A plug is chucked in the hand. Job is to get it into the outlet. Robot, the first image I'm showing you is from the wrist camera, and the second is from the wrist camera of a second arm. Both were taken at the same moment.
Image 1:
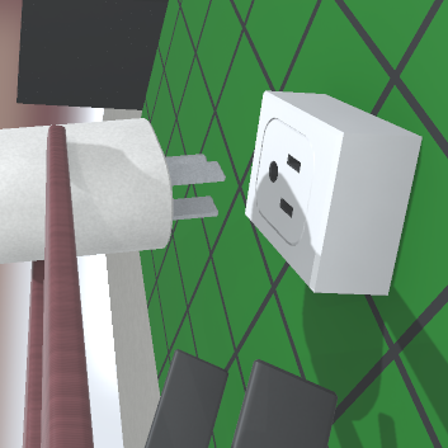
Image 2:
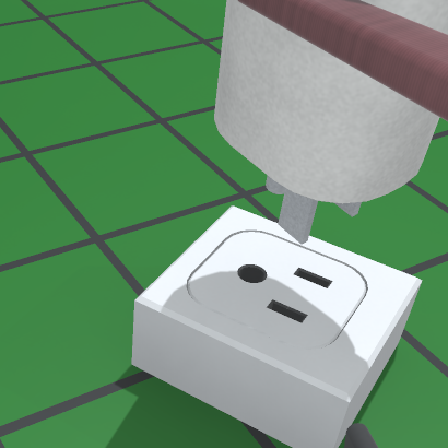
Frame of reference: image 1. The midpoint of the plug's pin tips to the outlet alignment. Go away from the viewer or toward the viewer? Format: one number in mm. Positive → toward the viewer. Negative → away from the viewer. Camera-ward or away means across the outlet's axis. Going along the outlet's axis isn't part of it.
-0.8

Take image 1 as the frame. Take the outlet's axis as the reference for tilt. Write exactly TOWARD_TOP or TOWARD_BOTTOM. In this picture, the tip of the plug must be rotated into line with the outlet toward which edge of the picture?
TOWARD_BOTTOM

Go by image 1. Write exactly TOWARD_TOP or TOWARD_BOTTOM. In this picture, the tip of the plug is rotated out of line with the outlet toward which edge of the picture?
TOWARD_TOP

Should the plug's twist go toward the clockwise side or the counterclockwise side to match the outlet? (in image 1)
counterclockwise

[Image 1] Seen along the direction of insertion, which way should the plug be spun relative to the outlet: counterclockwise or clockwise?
It should be spun counterclockwise.

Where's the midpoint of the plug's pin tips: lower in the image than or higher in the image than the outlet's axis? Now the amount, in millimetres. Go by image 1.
0.2 mm lower

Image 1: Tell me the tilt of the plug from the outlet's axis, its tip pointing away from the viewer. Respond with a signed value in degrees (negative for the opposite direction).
0
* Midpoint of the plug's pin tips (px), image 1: (211, 176)
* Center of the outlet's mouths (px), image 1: (281, 178)
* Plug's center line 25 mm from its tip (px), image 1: (122, 183)
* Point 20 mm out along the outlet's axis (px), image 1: (211, 175)
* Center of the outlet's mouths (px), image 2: (277, 284)
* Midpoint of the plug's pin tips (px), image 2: (298, 205)
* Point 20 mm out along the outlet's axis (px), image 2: (294, 204)
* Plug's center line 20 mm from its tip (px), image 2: (319, 116)
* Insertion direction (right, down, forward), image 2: [-0.03, 0.75, 0.66]
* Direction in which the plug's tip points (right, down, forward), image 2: [-0.01, 0.65, 0.76]
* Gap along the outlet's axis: 20.1 mm
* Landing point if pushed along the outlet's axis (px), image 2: (281, 285)
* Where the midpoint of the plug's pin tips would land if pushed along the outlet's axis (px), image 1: (283, 179)

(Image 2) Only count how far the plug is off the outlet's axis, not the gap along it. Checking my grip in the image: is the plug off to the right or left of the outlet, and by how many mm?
Right, 0.8 mm
